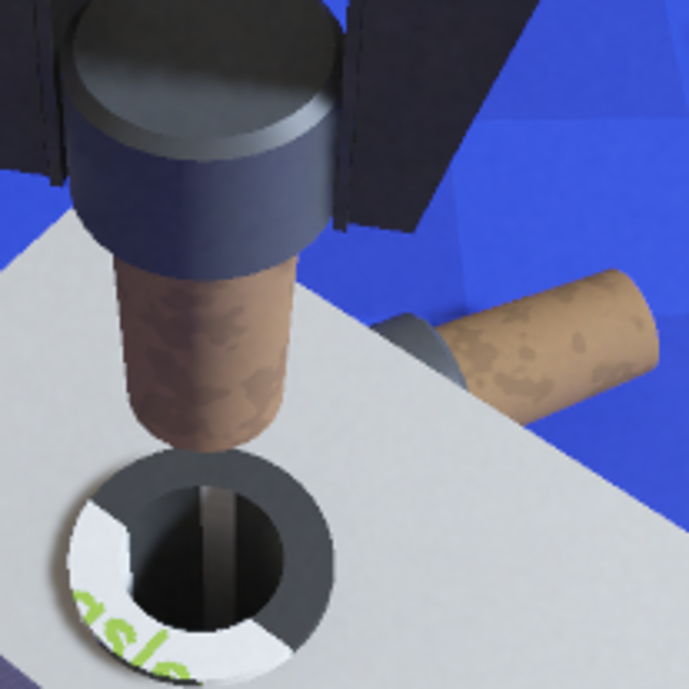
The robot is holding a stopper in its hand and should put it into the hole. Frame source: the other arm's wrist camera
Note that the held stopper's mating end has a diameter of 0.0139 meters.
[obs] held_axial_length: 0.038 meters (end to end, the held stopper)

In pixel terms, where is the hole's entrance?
[201, 557]
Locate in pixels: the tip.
[205, 387]
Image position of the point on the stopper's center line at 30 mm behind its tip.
[204, 128]
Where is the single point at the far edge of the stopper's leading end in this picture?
[203, 326]
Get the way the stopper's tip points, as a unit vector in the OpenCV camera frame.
[0.01, 0.66, 0.75]
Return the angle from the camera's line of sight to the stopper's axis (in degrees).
37°
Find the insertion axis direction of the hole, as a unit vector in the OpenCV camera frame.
[0.03, 0.62, 0.78]
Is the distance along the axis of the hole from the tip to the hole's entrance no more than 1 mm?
No
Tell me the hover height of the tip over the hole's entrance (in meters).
0.021 m
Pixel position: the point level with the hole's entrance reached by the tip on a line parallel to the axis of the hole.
[208, 522]
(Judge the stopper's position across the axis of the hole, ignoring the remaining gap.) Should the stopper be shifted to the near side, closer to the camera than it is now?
Yes
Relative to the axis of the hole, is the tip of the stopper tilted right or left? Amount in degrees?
Left, 1°
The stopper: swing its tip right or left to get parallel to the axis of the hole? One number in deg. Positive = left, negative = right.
-1
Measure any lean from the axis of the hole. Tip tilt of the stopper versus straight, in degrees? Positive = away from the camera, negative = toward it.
-3°
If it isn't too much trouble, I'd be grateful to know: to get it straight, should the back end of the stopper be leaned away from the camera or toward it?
Toward
